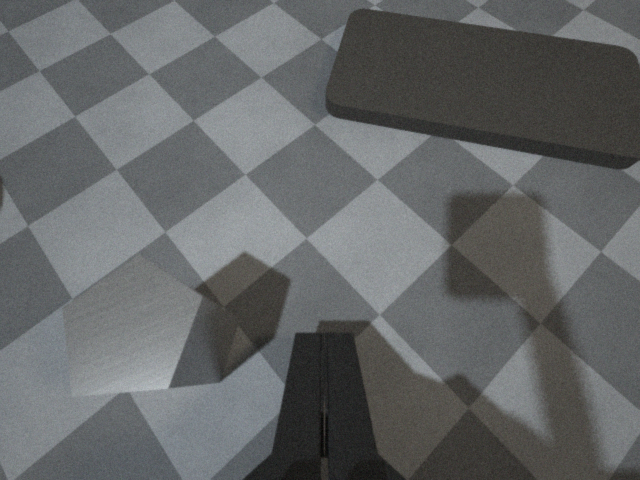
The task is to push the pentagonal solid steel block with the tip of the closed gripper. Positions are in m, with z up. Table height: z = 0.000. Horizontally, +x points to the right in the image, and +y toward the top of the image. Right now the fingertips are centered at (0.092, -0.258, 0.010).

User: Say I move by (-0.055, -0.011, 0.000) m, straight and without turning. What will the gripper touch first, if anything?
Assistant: The pentagonal solid steel block
